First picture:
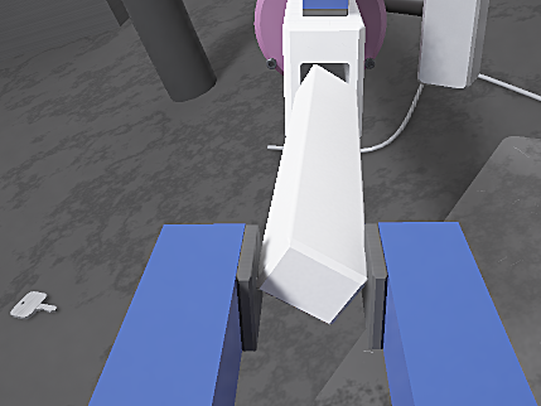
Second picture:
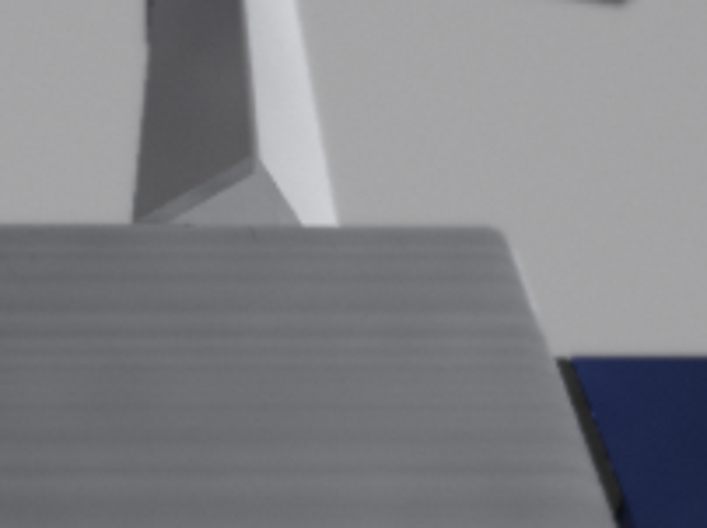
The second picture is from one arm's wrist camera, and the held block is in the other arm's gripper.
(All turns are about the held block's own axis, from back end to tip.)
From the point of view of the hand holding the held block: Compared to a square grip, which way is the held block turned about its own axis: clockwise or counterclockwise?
Clockwise

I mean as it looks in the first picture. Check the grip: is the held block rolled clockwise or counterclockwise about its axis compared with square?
Clockwise

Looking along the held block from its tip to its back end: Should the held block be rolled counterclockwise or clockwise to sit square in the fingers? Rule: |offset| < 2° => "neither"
Clockwise
